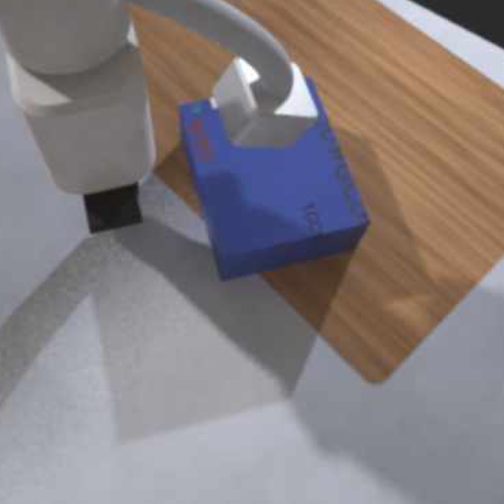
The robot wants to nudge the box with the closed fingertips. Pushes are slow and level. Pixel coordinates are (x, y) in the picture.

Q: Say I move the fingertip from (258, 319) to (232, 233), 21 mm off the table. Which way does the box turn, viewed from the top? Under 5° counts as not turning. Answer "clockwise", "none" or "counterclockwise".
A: clockwise
